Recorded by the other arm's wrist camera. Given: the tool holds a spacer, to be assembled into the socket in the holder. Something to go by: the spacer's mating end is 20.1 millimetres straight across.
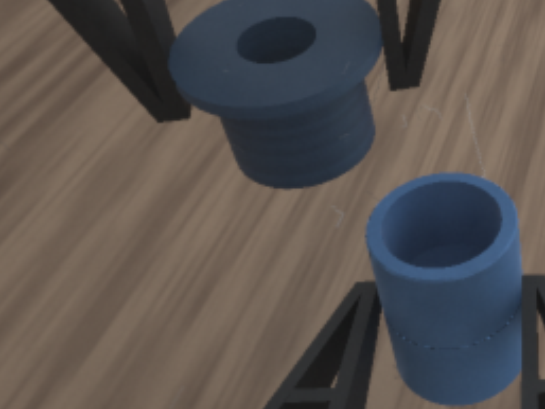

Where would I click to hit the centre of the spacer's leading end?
(305, 138)
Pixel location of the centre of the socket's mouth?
(441, 222)
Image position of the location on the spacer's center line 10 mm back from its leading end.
(290, 85)
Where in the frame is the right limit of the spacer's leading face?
(374, 124)
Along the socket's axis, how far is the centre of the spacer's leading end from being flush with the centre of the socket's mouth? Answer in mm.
26 mm
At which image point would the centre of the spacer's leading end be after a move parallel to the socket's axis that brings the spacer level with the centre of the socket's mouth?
(339, 258)
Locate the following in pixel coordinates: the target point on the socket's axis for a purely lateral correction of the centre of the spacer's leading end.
(422, 103)
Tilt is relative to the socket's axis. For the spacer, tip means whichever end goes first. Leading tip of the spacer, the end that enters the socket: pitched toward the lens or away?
Away
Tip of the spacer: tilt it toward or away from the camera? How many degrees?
Toward, 4°
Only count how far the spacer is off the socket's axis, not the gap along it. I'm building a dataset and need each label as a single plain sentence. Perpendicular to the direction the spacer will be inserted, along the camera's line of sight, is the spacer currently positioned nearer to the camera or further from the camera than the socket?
It is positioned nearer to the camera.
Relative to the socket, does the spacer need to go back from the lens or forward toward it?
Back from the lens, 3 mm.
